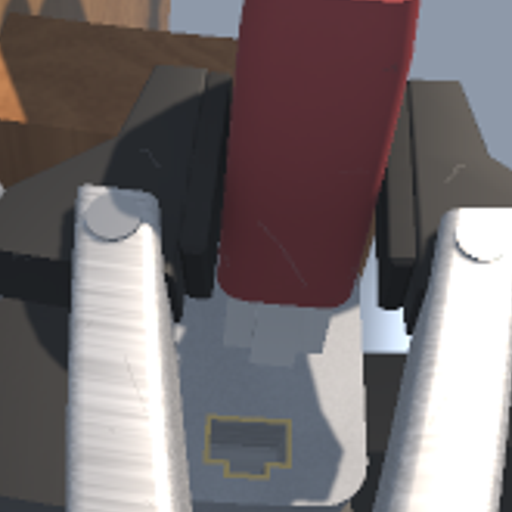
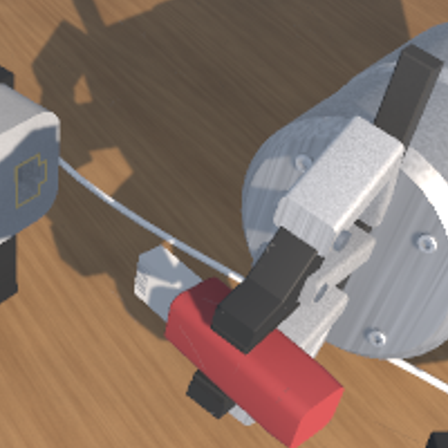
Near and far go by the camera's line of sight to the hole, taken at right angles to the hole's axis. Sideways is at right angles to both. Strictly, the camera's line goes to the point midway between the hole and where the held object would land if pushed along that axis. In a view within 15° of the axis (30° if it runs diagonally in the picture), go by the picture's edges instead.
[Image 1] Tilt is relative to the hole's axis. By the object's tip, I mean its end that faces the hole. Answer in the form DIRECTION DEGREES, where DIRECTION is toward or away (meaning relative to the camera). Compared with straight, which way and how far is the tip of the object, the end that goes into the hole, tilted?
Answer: toward 9
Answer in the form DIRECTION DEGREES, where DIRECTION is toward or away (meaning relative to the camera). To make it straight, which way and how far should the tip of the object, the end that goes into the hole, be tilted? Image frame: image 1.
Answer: away 9
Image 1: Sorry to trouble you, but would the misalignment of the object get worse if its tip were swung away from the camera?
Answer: No
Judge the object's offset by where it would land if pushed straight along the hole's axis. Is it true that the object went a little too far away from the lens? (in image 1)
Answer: Yes
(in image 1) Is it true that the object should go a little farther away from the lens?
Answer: No
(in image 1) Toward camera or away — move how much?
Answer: 2.1 mm toward the camera.
